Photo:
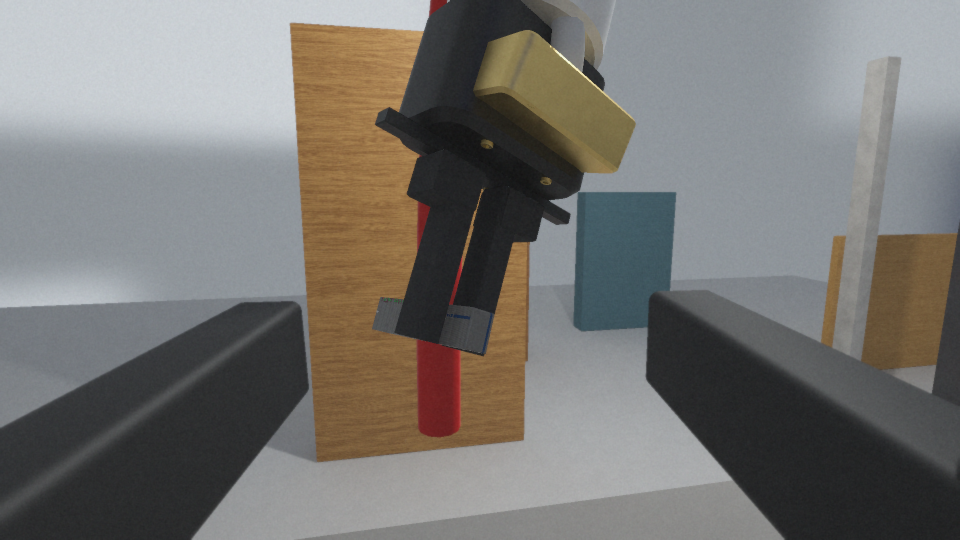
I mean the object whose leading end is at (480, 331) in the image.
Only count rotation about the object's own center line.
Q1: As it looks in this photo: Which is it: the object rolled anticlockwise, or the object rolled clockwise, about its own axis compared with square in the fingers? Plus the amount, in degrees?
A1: Anticlockwise, 1°
